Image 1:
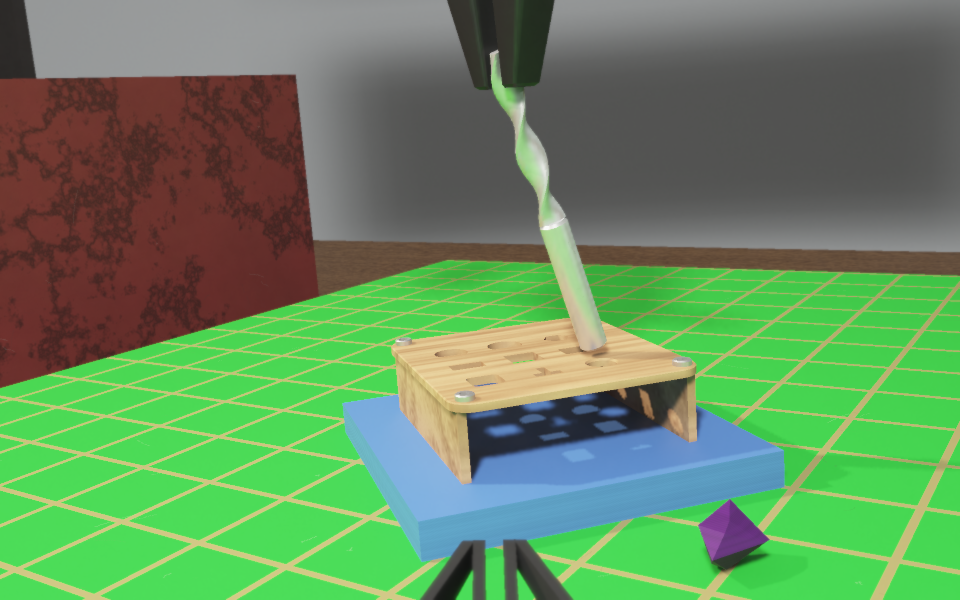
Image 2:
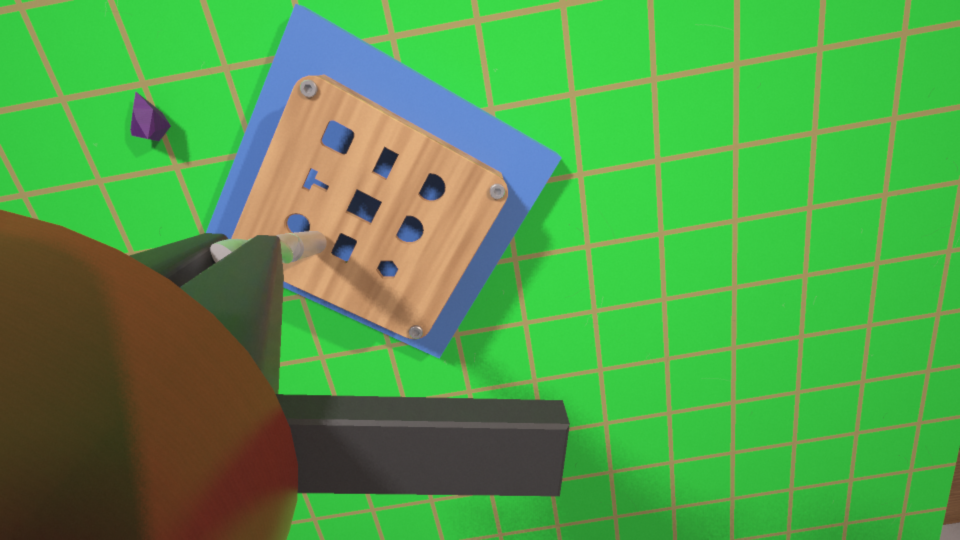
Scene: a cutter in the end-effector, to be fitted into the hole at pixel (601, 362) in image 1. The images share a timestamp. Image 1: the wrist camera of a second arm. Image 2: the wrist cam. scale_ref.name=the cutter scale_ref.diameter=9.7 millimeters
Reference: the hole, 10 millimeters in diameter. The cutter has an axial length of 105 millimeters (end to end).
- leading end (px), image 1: x=594, y=345
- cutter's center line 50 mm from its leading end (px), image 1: x=550, y=214
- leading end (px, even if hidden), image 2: x=315, y=242
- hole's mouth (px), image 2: x=297, y=226
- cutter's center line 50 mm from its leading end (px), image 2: x=286, y=248
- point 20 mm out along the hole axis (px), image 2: x=282, y=241
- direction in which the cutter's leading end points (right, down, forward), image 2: [-0.12, -0.09, 0.99]
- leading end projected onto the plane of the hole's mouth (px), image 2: x=317, y=239
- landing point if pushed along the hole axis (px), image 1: x=594, y=355
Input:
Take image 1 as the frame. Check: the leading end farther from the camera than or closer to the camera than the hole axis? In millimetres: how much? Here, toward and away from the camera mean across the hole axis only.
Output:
farther, 9.3 mm
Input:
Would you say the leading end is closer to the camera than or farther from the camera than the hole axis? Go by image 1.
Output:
farther
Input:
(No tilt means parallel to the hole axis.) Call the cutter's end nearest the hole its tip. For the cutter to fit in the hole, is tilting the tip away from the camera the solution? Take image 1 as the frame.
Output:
No
